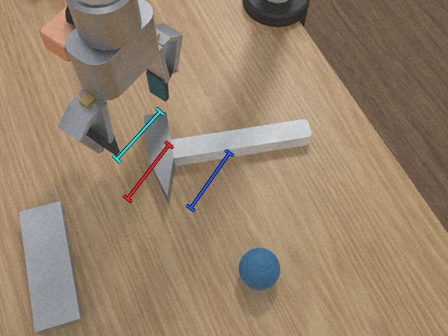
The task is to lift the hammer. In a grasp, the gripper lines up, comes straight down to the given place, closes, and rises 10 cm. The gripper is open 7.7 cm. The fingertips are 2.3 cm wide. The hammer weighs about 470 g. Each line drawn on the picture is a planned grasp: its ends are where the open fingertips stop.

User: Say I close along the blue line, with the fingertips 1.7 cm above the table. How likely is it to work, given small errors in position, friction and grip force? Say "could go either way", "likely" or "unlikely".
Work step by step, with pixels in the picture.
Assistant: Open fingertips: [190, 208] and [229, 153]
Way in: a finger hits the hammer at [221, 146].
Answer: unlikely
